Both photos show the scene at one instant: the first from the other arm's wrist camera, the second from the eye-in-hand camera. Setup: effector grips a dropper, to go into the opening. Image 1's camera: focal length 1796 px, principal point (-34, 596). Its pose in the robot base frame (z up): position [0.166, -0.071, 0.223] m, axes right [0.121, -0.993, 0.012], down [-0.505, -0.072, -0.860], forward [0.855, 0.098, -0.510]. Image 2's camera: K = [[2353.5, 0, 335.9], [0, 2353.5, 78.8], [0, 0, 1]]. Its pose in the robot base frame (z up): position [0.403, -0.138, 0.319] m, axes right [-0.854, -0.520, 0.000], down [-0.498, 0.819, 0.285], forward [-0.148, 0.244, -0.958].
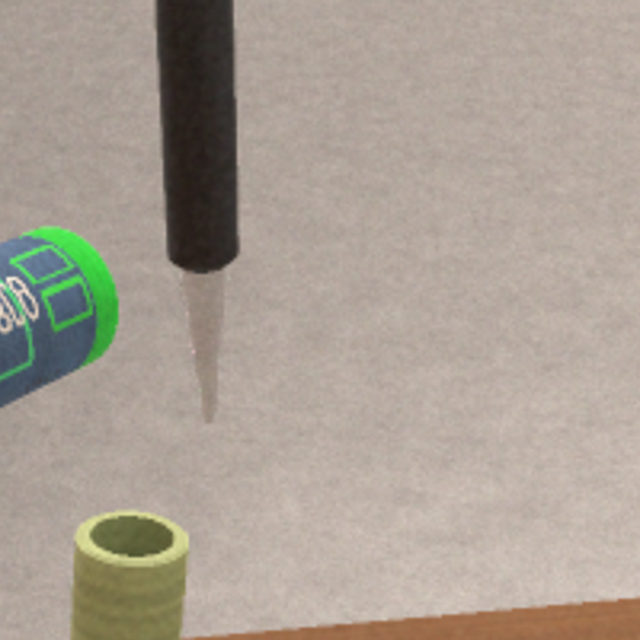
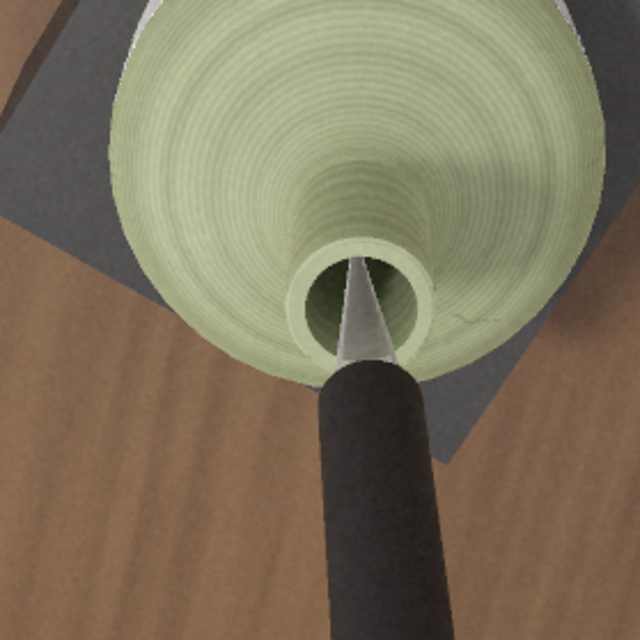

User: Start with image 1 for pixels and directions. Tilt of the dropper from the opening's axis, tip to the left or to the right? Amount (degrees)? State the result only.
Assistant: right, 6°

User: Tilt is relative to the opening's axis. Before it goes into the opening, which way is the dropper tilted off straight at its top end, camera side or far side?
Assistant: Camera side

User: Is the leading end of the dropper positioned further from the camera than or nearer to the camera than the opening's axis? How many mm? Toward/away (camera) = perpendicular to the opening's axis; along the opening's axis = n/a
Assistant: further, 5.7 mm

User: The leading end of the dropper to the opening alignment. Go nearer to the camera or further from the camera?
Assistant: nearer
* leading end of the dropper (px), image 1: (209, 421)
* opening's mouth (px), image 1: (132, 536)
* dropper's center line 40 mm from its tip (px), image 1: (197, 101)
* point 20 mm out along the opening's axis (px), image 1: (142, 385)
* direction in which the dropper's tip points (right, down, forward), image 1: [0.11, 0.80, 0.59]
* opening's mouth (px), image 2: (361, 309)
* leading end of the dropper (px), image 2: (356, 259)
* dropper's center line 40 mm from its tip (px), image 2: (383, 546)
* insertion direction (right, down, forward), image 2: [0.00, -0.29, 0.96]
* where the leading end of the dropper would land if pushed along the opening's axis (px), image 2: (355, 206)
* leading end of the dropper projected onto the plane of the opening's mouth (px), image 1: (200, 518)
